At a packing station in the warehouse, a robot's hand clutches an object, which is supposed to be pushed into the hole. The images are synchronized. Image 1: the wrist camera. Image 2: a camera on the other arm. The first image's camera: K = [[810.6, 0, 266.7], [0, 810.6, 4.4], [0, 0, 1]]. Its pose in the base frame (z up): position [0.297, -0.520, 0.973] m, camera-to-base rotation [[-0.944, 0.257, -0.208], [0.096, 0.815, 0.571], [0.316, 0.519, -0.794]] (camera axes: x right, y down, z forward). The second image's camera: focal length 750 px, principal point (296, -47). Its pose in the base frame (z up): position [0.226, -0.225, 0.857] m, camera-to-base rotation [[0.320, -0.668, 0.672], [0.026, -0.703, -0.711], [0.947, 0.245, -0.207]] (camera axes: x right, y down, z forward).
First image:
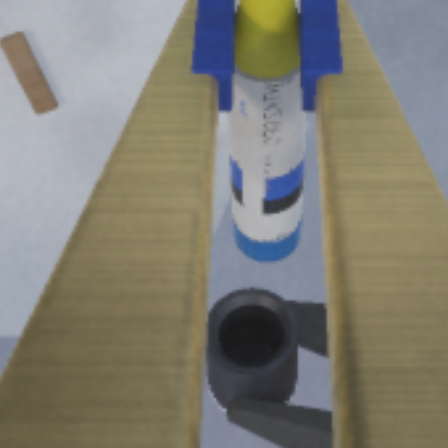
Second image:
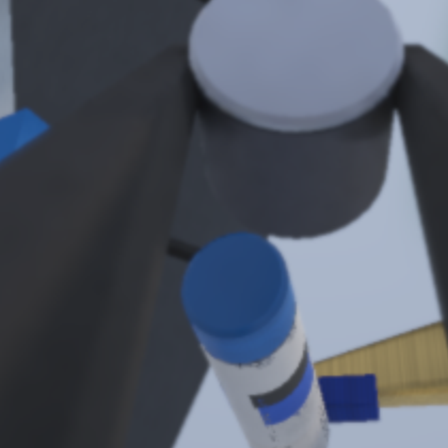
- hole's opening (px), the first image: (251, 329)
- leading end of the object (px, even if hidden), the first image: (267, 233)
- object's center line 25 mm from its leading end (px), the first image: (267, 178)
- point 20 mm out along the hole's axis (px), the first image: (249, 285)
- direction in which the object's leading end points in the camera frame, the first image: [0.00, 0.72, 0.69]
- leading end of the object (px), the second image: (234, 279)
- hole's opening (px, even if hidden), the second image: (296, 154)
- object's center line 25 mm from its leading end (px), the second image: (257, 345)
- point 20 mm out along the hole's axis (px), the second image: (296, 228)
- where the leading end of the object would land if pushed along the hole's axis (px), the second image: (223, 181)
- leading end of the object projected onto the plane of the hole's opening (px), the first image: (267, 296)
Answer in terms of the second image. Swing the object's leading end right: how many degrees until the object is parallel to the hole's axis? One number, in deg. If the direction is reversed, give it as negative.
+7
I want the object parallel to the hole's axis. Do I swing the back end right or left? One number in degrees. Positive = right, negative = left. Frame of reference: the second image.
-7
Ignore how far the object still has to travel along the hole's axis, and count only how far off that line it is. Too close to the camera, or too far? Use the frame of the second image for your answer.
Too close.
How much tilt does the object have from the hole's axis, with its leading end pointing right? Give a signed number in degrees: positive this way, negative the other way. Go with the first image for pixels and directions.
0
